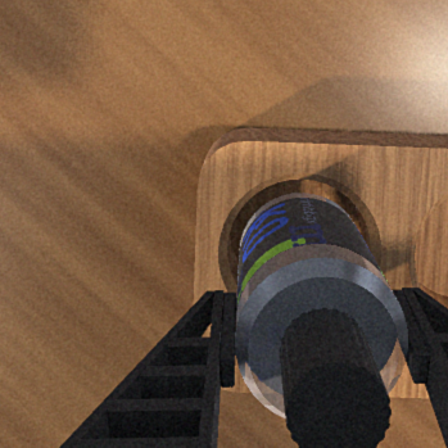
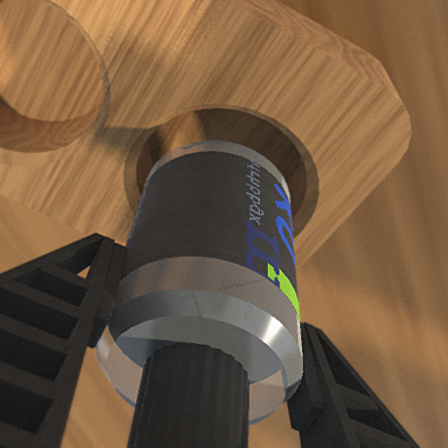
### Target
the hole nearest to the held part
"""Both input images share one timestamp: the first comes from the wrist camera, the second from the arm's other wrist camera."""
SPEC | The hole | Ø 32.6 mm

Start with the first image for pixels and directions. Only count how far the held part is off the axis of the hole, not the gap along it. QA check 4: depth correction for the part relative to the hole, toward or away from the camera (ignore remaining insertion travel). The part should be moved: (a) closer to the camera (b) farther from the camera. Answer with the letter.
b

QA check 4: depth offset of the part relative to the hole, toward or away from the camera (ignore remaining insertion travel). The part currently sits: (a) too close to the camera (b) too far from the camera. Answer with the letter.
a
